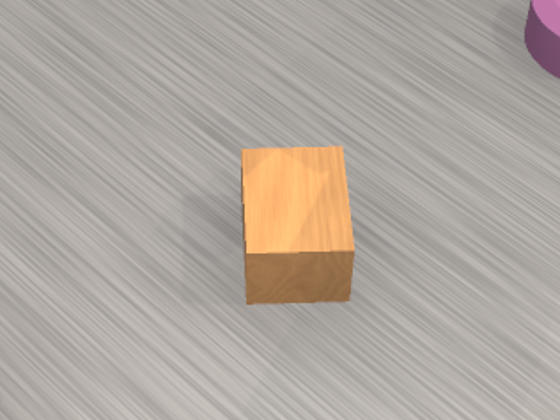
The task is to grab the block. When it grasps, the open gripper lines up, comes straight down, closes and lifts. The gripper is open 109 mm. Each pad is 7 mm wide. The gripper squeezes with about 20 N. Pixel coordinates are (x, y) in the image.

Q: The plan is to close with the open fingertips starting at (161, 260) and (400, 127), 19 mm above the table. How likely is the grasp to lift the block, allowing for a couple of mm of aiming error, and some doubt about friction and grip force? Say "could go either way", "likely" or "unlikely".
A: could go either way
